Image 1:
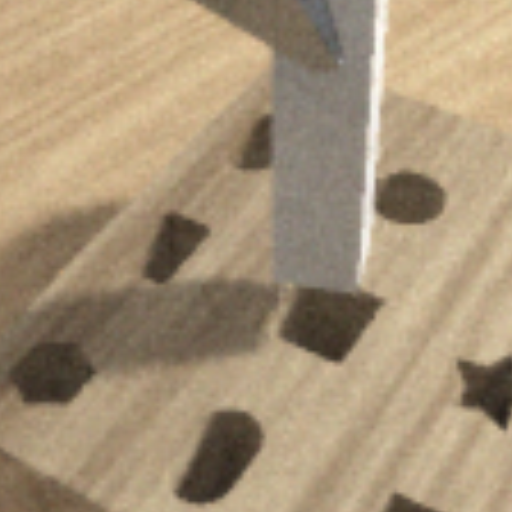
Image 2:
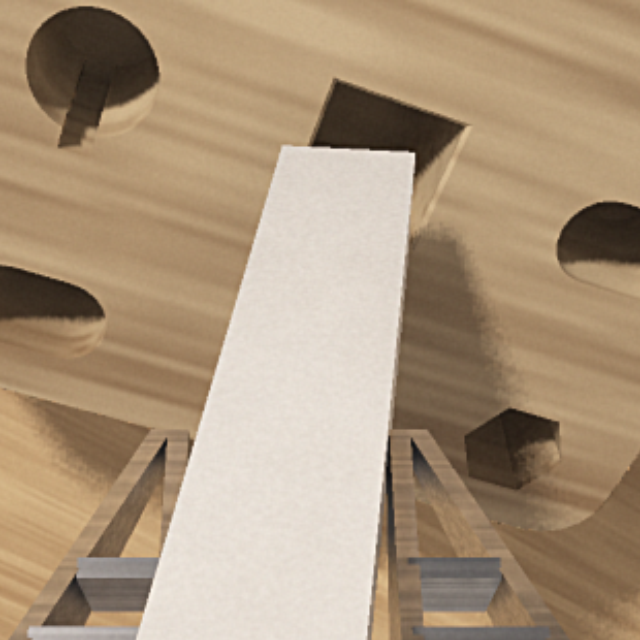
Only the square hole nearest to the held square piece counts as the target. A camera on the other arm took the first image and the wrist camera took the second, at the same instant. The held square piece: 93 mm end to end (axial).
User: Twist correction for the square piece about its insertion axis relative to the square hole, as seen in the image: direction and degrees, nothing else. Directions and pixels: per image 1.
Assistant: clockwise 19.2°
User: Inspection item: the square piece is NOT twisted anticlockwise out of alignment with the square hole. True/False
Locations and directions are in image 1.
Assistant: False
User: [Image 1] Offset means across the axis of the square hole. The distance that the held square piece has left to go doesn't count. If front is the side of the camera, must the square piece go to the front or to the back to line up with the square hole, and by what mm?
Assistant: To the front, 4 mm.
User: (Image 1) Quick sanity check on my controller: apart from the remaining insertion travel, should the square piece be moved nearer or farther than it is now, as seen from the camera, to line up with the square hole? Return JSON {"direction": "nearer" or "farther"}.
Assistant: {"direction": "nearer"}
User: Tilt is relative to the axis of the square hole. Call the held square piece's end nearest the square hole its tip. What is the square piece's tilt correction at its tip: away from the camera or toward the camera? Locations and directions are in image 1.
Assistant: The tip needs 6.9° away from the camera.
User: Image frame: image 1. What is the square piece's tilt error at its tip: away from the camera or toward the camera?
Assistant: The tip is off by 6.9° toward the camera.
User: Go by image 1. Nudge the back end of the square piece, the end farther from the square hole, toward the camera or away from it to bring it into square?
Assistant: Toward the camera
